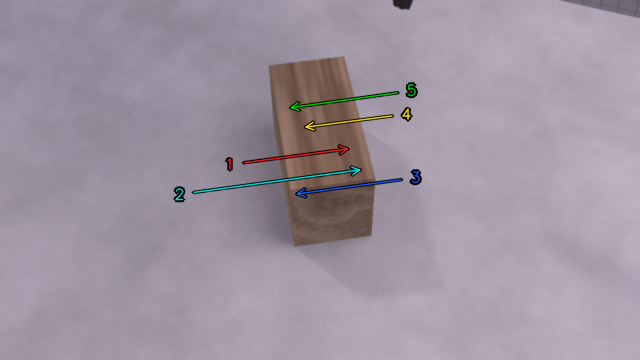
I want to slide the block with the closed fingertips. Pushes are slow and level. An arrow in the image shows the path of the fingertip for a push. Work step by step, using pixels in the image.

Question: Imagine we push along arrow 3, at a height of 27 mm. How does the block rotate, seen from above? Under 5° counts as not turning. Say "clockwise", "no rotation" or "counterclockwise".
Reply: Center of mass: (319, 149)
Path: (401, 179) to (297, 193)
Looking along the push, its line passes 28 mm left of the center of mass.
Pushing on the left turns it clockwise.
Answer: clockwise
